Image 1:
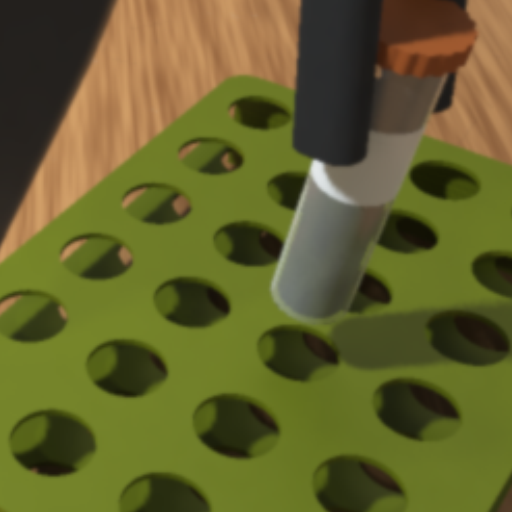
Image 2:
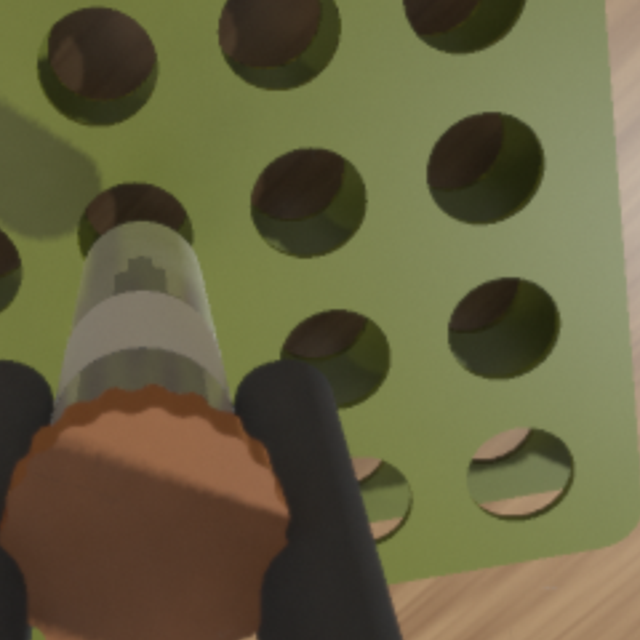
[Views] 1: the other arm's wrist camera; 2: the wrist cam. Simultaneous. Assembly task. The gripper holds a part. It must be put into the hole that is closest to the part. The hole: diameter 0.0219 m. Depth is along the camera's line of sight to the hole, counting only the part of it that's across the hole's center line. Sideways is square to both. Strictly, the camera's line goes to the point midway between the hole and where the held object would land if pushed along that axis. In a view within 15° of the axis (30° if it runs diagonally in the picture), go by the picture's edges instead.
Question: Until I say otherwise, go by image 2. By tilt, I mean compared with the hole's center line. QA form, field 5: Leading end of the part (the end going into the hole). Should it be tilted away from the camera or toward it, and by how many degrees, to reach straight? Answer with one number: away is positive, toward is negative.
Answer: -7.2°
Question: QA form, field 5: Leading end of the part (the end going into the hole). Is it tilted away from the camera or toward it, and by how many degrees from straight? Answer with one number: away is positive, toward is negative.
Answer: 7.2°
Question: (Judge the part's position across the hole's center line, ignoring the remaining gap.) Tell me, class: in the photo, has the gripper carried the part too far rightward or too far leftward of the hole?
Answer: It has carried it too far rightward.
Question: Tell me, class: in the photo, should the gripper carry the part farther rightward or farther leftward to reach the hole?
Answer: It should carry it farther leftward.
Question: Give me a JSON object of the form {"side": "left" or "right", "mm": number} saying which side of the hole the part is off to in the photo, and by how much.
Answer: {"side": "right", "mm": 1.2}
